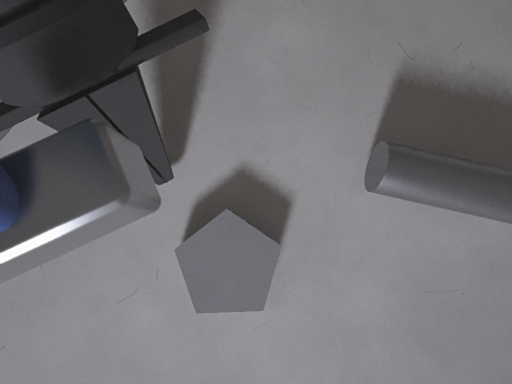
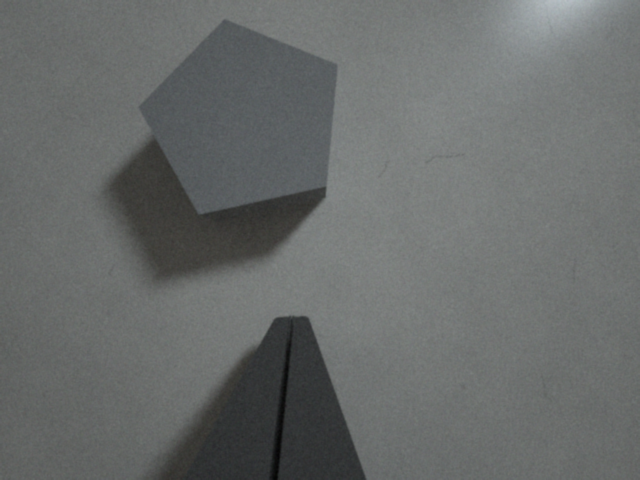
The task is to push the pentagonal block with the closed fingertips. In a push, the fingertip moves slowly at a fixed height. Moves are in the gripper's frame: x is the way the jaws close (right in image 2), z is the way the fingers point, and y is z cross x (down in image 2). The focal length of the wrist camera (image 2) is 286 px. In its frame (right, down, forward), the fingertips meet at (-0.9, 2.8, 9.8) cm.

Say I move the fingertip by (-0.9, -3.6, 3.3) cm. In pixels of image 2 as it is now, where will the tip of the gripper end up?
(265, 182)

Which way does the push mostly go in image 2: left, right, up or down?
up

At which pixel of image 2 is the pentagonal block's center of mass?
(250, 127)

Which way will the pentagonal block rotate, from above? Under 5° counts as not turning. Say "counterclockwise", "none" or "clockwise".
none
